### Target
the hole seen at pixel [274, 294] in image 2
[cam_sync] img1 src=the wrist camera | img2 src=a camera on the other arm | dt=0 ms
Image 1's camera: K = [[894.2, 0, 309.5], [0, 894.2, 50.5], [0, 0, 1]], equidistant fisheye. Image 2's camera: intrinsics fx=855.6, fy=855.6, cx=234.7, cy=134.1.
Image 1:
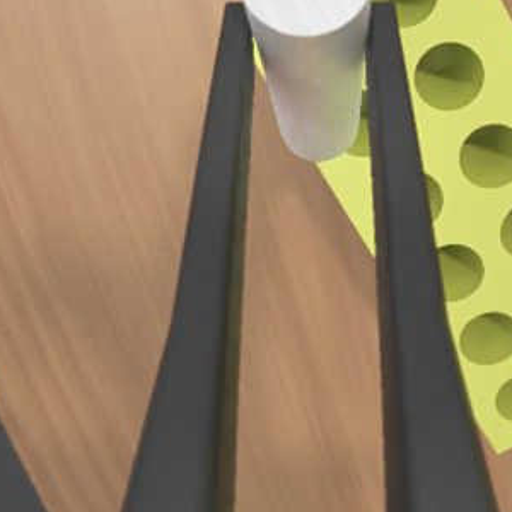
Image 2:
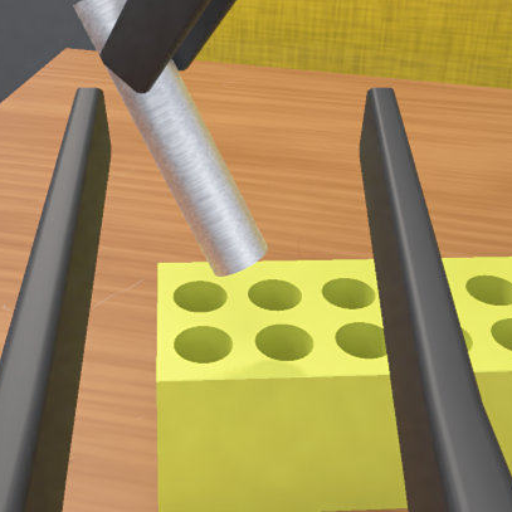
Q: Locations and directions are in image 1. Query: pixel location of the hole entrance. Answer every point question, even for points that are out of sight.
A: (449, 76)

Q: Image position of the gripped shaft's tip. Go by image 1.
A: (319, 123)

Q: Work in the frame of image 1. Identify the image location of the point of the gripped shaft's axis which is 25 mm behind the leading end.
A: (316, 95)

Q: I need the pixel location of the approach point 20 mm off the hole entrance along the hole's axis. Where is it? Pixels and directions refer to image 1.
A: (460, 96)

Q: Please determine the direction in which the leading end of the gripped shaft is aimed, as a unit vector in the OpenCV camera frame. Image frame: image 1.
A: [0.03, 0.30, 0.95]

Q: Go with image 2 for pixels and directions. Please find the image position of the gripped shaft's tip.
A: (241, 260)

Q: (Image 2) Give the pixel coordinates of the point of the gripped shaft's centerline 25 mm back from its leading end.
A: (204, 189)

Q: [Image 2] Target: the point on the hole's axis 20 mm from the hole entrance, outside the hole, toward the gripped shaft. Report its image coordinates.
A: (277, 247)

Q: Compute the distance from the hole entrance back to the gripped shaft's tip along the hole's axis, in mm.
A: 35.2 mm

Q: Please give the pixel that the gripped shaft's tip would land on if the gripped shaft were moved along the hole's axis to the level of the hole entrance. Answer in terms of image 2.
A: (237, 352)

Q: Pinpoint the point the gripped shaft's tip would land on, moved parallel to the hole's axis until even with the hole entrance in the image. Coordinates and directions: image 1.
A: (319, 83)

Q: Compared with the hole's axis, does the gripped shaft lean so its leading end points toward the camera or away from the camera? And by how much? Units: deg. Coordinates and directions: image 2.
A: Toward, 12°

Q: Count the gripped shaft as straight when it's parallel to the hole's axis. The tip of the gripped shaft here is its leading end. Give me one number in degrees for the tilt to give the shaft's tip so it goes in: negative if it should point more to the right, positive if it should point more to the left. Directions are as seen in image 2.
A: +29°

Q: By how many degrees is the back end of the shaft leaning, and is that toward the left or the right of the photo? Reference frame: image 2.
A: 29°, toward the left.

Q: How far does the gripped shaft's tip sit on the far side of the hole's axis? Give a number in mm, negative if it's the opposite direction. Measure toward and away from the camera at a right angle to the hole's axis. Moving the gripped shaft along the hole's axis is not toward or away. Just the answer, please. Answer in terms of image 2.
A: -33.5
